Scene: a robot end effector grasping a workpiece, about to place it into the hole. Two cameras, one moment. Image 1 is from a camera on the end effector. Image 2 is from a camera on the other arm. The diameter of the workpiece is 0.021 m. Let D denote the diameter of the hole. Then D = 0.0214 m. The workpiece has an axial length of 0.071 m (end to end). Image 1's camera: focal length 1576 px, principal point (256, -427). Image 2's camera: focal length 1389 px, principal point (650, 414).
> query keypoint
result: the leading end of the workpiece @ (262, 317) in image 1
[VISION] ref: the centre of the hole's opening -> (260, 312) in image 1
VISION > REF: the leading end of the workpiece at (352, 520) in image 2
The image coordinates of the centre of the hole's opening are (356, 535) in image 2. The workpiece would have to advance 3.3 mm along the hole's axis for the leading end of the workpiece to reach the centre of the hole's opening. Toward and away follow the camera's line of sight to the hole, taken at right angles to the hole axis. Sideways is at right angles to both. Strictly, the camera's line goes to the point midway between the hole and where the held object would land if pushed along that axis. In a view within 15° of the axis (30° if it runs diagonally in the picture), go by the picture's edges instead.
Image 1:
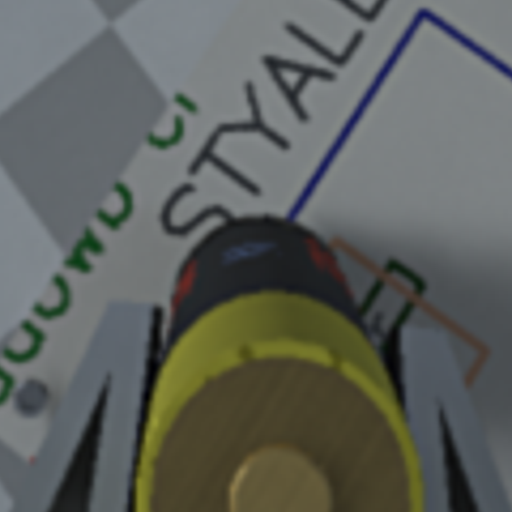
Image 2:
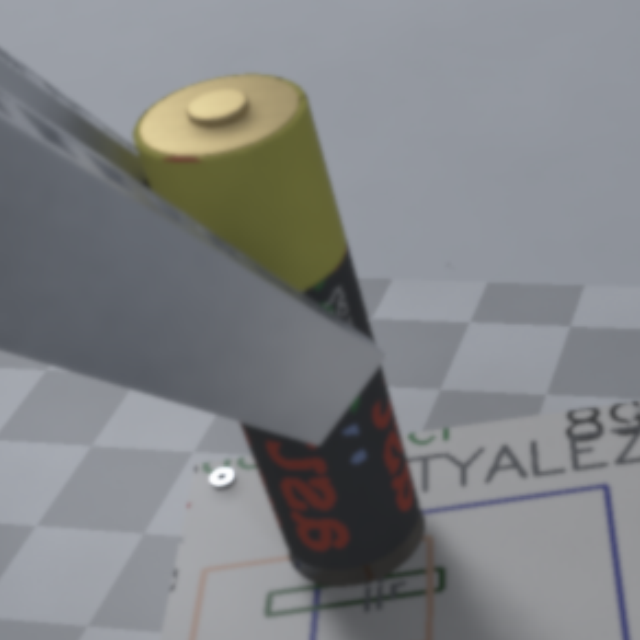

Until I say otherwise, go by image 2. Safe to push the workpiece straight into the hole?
Yes. It's lined up and straight, so push it straight in.
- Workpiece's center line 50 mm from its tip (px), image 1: (273, 428)
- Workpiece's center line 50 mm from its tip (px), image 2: (264, 251)
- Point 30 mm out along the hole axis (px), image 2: (308, 387)
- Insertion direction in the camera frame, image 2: [0.09, 0.75, 0.66]
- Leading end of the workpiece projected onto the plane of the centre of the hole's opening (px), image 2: (357, 535)
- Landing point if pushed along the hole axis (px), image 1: (262, 312)
